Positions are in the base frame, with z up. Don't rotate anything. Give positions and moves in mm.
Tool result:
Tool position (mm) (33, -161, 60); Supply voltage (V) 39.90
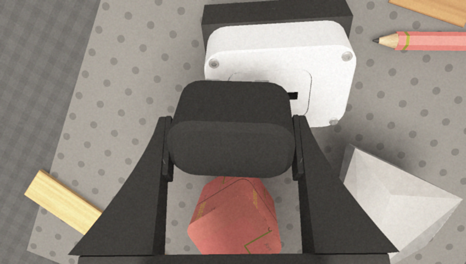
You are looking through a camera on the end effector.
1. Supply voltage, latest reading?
39.90 V
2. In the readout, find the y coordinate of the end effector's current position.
-161
